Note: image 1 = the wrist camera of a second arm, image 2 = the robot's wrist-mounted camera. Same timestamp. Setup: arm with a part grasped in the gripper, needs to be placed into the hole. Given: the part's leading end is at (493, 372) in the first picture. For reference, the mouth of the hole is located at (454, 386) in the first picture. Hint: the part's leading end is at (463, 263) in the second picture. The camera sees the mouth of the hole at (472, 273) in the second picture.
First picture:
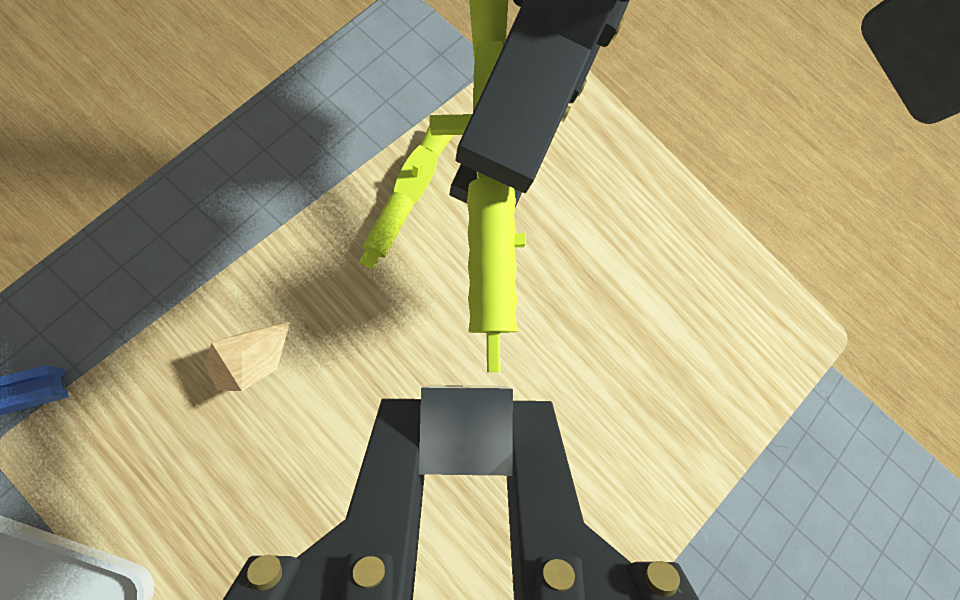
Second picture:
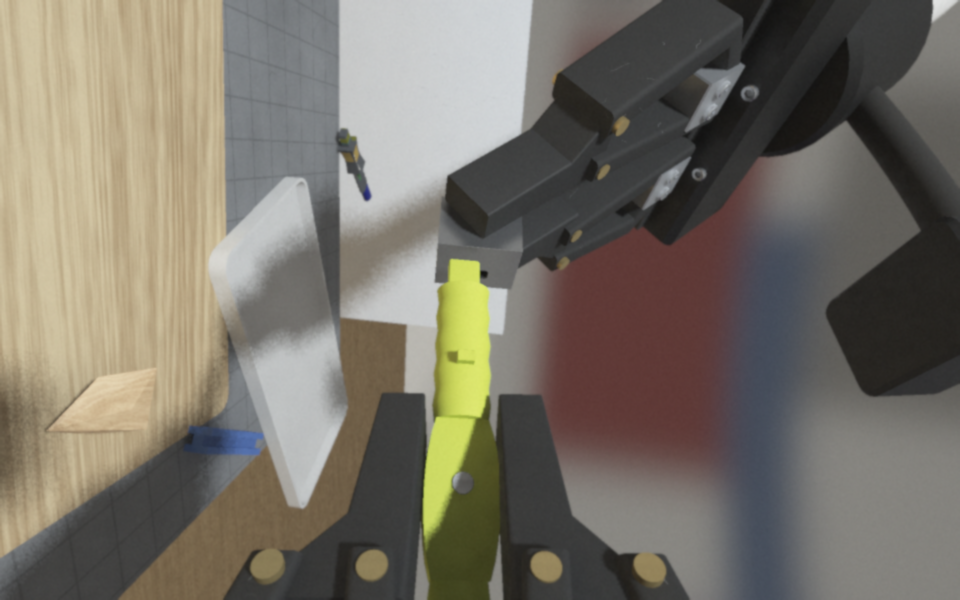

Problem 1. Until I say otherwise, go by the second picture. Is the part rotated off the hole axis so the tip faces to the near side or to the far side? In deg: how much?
Near side, 2 deg
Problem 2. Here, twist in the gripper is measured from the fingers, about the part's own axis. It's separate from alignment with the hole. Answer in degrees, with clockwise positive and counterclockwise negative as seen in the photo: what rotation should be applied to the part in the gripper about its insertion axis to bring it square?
-7°
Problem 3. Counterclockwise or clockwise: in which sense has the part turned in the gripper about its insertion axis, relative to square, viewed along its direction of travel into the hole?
Clockwise
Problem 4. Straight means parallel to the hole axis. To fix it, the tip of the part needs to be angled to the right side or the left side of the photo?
It needs to be angled to the right side.
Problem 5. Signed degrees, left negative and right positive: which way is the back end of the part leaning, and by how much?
+2°
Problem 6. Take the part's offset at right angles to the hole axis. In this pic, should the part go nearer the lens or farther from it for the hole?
Farther
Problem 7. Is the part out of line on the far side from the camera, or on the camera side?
On the camera side, 8.5 mm.
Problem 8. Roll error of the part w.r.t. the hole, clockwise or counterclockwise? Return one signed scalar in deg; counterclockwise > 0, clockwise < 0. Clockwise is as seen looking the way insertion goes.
-2
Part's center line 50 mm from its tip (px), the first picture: (490, 146)
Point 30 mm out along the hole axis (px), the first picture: (457, 245)
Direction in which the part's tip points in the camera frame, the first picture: [0.01, 1.00, -0.09]
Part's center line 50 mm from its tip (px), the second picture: (460, 464)
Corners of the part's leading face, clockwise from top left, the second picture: (449, 258), (479, 261), (478, 267), (448, 265)
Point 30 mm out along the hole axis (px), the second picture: (467, 376)
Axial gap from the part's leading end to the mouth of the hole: 3.0 mm
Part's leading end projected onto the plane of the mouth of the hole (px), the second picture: (464, 253)
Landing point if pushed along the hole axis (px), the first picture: (493, 386)
